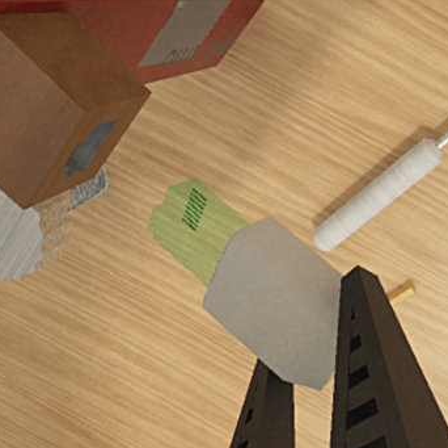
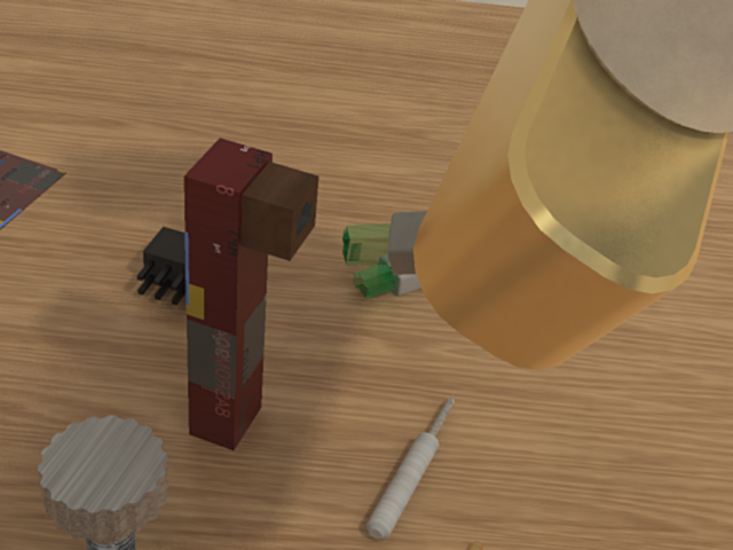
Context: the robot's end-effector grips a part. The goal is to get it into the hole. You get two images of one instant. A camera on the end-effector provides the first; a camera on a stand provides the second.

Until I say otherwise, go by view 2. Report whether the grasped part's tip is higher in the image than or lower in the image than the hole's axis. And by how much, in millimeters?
lower, 4 mm

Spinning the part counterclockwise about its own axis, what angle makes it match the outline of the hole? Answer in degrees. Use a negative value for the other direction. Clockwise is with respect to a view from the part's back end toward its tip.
-11.5

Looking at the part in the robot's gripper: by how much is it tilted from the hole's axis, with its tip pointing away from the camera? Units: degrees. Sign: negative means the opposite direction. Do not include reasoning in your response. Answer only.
-0.3

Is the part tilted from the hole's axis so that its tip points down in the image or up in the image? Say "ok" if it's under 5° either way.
down

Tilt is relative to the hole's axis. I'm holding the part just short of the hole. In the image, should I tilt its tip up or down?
Up

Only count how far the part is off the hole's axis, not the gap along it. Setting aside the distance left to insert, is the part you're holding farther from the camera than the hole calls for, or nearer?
Farther

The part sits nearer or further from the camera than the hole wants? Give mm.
Further, 3 mm.

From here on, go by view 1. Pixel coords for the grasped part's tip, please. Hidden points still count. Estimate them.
(172, 207)

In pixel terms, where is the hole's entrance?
(89, 149)

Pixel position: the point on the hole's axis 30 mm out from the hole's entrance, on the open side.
(225, 278)

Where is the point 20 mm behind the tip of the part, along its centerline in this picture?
(256, 279)

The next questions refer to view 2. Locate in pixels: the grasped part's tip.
(346, 245)

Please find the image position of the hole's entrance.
(304, 218)

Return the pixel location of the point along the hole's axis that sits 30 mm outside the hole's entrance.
(392, 245)

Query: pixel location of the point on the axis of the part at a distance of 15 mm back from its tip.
(392, 243)

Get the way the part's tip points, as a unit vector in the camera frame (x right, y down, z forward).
[-0.98, 0.03, 0.21]

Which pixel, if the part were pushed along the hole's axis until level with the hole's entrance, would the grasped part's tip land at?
(303, 232)

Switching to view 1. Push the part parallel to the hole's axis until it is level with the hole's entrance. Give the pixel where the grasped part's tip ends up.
(106, 144)
